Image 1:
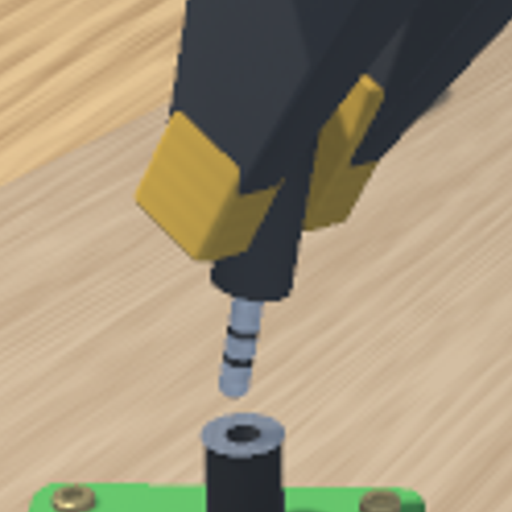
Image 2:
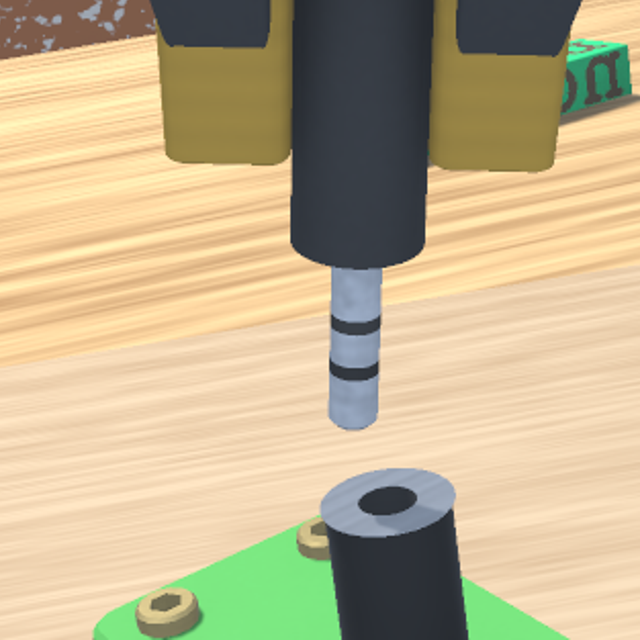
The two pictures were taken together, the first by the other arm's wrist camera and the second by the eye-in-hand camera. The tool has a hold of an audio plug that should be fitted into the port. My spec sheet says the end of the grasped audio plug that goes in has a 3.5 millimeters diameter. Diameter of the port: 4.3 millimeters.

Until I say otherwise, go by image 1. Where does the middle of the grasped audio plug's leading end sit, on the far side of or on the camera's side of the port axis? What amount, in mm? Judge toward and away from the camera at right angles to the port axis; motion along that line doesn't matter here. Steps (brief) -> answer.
Image 1: leading end at (232, 393), port at (242, 434)
Image 2: leading end at (352, 421), port at (387, 501)
Let g be the gap along the axis, d the offset away from image 1's camera, and s the offset to the right in image 1
s ≈ -1.0 mm
In image 1 it looks 4.8 mm out along the axis: 0.86 g + 0.51 d = 4.8
In image 2 it looks -1.7 mm across the axis (right is positive): 0.77 d + 0.64 s = -1.7
Solving: g = 6.4 mm, d = -1.4 mm
=> 1.4 mm to the camera's side
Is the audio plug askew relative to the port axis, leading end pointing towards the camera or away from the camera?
Towards
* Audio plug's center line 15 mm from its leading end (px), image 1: (252, 276)
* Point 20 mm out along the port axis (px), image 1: (237, 282)
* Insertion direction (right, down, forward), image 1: [-0.06, 0.87, 0.49]
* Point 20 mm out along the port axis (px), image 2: (353, 236)
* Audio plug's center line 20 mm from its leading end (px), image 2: (359, 158)
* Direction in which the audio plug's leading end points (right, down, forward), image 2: [-0.03, 0.96, 0.29]
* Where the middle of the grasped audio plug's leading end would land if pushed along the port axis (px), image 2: (363, 505)
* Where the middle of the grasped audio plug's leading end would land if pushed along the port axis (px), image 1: (234, 440)
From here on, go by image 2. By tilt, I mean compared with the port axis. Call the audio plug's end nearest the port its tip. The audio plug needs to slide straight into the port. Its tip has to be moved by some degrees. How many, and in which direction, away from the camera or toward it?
7 degrees, toward the camera.
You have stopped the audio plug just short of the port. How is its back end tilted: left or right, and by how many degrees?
Right, 8°
